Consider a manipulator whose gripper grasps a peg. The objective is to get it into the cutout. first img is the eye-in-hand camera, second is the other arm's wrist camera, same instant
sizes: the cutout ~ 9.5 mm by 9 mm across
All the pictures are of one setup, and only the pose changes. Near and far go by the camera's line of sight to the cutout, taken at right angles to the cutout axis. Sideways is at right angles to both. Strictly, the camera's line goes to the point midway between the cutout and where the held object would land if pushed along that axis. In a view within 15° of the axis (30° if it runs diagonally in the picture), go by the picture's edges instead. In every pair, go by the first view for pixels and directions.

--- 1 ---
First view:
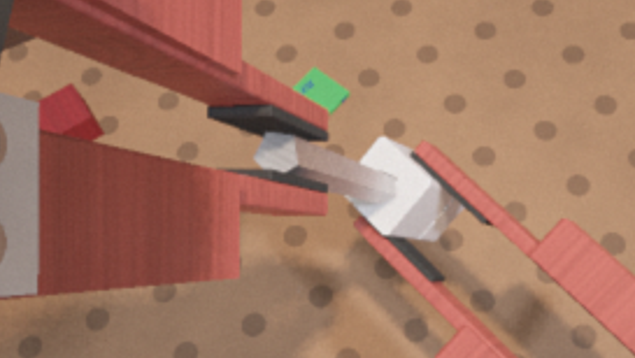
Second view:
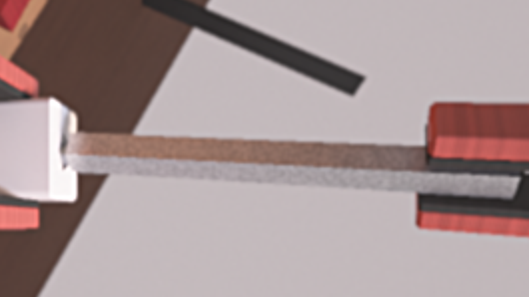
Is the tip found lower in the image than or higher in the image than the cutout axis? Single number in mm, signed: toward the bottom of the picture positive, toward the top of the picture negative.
0.8
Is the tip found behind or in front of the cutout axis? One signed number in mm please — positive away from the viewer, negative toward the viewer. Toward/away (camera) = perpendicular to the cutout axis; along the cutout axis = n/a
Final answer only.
-1.6
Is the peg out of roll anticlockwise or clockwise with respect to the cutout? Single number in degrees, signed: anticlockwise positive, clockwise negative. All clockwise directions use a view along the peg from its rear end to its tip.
14.6
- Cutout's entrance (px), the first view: (383, 185)

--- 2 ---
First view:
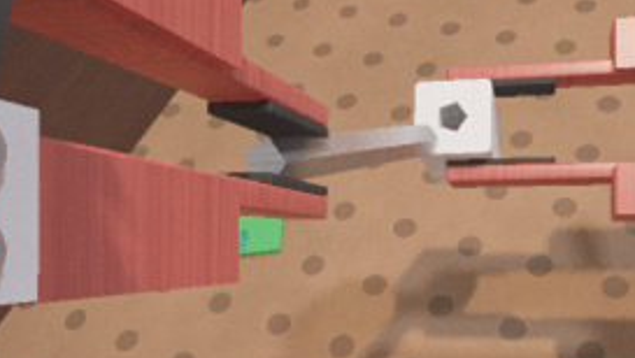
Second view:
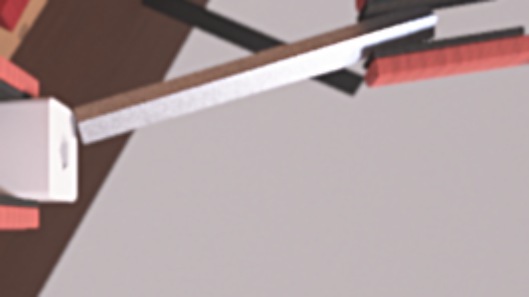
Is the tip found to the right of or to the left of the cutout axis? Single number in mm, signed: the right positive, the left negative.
-10.4
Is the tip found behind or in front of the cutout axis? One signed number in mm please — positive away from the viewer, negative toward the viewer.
-2.2
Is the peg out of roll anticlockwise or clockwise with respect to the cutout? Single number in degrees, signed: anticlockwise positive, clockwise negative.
-1.1
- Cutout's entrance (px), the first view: (451, 116)
